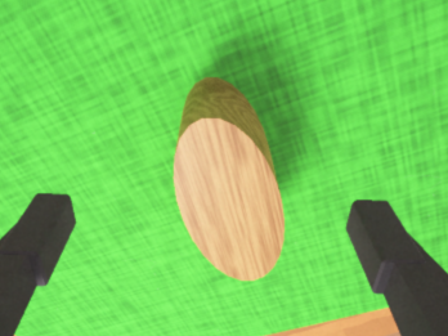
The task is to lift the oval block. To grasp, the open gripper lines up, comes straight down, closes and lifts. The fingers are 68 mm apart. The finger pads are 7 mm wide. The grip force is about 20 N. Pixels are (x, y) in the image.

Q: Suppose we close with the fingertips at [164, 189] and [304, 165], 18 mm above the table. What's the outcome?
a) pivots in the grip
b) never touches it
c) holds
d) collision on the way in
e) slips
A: c
